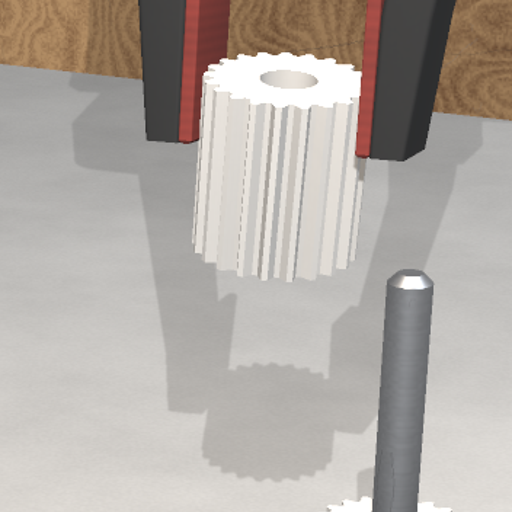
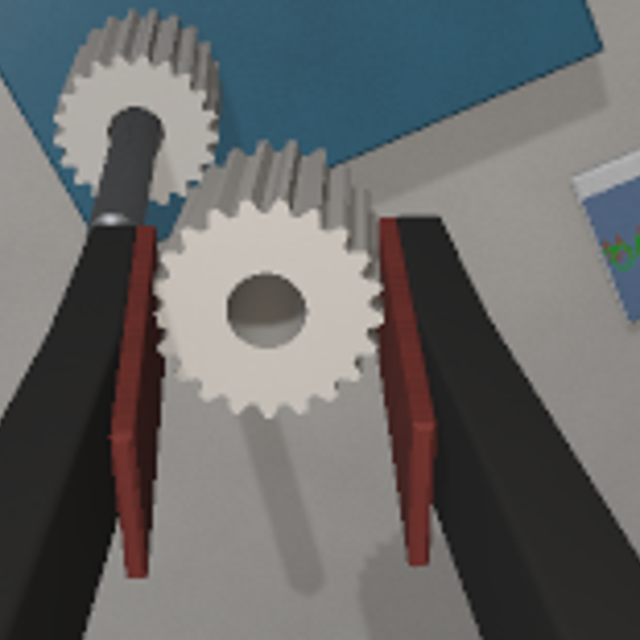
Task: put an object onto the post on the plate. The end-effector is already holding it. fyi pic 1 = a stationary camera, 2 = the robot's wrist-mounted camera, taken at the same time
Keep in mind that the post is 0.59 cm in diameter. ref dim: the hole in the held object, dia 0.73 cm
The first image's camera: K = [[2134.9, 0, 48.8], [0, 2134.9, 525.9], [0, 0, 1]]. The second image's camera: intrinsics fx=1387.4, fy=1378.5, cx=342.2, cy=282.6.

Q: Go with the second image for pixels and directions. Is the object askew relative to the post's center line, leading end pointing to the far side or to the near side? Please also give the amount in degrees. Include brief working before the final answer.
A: If it were straight, the object would be seen about 24° from end-on
It's seen about 18° from end-on
Its back end leans 24 - 18 = 6° to the near side, so its leading end points to the far side
=> 6 degrees to the far side

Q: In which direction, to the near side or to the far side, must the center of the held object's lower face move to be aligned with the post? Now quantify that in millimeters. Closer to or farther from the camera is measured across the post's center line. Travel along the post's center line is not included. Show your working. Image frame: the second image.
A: The second image: leading end at (279, 237), post at (112, 244)
The first image: leading end at (273, 248), post at (411, 272)
Let g be the gap along the axis, d the offset away from the second image's camera, and s the offset to the right in the second image
s ≈ 17.4 mm
In the second image it looks -4.4 mm out along the axis: 0.42 g + 0.9 d - 0.13 s = -4.4
In the first image it looks 2.3 mm out along the axis: 0.96 g + 0.26 d + 0.08 s = 2.3
Solving: g = 1.8 mm, d = -3.2 mm
=> 3.2 mm to the far side
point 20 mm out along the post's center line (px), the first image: (421, 115)
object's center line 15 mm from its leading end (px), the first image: (283, 137)
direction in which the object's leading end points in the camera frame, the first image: [-0.03, 0.86, 0.51]
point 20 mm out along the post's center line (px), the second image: (93, 332)
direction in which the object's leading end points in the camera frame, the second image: [0.01, -0.33, 0.94]
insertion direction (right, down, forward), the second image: [-0.06, -0.44, 0.90]
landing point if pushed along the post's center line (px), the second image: (279, 230)
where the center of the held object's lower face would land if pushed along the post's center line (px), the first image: (273, 261)

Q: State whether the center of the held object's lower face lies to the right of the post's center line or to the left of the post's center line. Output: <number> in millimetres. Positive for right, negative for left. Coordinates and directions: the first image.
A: -17.5

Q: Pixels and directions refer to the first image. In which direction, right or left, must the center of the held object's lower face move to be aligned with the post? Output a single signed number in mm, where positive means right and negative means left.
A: 17.5

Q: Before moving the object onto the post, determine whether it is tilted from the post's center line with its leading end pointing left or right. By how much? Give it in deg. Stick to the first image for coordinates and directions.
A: 3 degrees left
